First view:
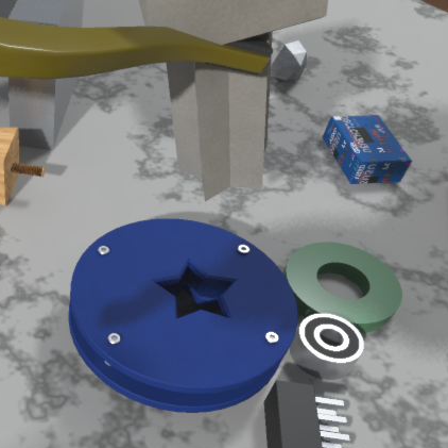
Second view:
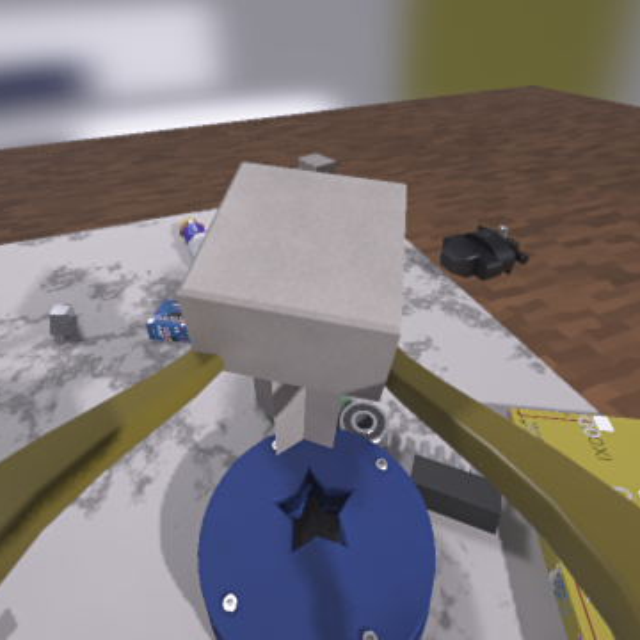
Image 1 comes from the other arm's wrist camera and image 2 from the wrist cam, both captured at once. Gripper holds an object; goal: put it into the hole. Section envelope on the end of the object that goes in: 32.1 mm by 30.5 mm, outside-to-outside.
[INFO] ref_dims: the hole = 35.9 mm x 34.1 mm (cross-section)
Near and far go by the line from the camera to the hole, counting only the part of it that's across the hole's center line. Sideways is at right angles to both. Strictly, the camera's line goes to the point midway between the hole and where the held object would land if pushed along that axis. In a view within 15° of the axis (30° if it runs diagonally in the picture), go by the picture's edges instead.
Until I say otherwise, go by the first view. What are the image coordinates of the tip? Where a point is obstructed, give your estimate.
(225, 170)

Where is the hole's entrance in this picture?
(197, 290)

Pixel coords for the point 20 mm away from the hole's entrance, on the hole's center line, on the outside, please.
(207, 258)

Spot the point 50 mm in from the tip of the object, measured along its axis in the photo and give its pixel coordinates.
(221, 54)

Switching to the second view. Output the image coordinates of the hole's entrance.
(314, 509)

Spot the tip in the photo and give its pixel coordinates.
(300, 413)

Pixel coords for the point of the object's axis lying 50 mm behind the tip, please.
(302, 345)

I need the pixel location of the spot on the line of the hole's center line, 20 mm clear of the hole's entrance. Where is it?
(313, 480)

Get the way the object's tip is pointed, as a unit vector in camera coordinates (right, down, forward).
[-0.02, 0.72, 0.69]

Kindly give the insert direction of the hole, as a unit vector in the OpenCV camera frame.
[0.05, 0.90, 0.44]

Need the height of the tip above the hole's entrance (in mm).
62.9 mm

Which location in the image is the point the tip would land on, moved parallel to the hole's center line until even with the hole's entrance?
(307, 513)

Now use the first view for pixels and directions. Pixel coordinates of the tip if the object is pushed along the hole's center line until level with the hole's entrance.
(190, 285)

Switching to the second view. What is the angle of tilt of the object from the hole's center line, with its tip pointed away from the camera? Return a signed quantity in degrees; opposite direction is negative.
18

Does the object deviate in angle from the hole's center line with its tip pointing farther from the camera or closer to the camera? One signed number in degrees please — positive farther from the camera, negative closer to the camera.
18

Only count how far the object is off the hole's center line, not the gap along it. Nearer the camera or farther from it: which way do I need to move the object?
Farther from it.

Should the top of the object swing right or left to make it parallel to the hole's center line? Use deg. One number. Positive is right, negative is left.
-3

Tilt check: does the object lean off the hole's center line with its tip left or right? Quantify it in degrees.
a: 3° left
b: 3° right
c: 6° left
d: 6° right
a

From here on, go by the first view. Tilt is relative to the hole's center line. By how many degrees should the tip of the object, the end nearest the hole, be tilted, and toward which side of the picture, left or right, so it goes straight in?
12° to the left

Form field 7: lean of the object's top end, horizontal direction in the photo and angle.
Left, 12°
